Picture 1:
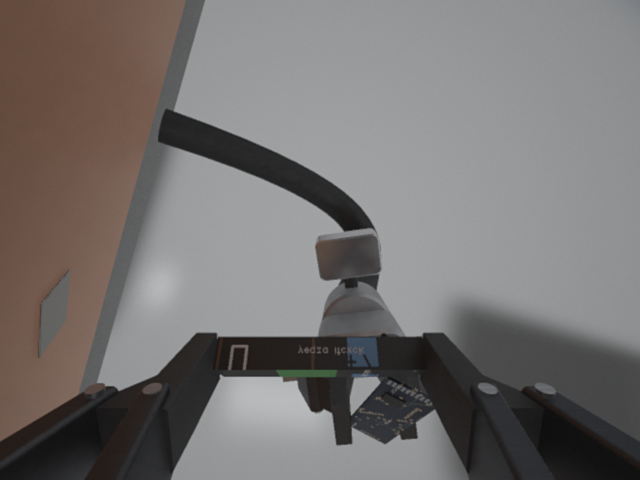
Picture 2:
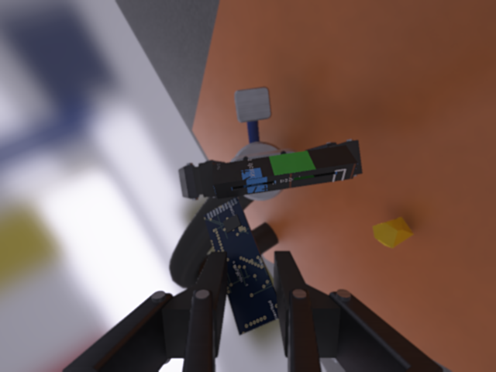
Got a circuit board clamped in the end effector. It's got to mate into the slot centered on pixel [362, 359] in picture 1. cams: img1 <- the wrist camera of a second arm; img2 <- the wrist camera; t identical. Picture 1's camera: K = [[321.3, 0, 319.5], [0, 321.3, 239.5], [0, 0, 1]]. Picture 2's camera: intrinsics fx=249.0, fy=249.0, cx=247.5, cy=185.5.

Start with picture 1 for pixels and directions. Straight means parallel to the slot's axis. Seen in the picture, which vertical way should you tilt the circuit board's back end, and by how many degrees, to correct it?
Up, 13°
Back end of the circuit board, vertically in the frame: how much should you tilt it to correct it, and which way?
13°, up
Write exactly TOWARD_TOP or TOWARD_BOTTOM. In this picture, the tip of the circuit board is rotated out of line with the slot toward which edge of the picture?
TOWARD_TOP
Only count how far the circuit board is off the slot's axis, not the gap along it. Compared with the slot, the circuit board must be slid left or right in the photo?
Left
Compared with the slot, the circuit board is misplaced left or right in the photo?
Right
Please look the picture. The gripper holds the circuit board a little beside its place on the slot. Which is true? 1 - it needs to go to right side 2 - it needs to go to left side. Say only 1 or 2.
2
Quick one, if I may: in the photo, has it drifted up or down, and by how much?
Down, 11 mm
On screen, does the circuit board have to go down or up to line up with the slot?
Up
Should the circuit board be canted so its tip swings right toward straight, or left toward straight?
Left
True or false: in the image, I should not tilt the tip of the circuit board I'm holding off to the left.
False
